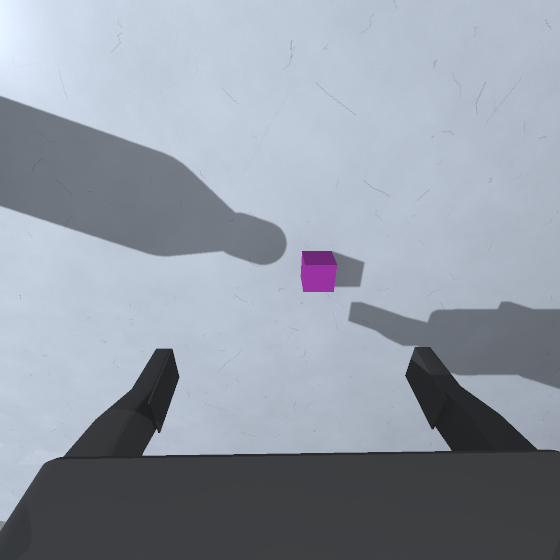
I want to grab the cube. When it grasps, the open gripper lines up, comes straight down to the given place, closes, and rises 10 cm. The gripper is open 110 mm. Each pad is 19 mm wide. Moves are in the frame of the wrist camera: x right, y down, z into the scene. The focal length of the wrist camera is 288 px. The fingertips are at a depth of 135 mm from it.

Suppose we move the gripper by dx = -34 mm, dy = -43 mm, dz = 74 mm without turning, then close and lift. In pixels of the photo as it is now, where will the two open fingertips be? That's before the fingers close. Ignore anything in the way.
[165, 273] and [317, 273]

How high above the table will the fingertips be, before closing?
13 mm

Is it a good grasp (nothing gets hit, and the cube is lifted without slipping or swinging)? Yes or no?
No

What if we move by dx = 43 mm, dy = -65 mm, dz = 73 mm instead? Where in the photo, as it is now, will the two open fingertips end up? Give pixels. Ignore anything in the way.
[272, 243] and [422, 244]

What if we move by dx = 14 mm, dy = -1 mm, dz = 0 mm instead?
[205, 360] and [438, 358]
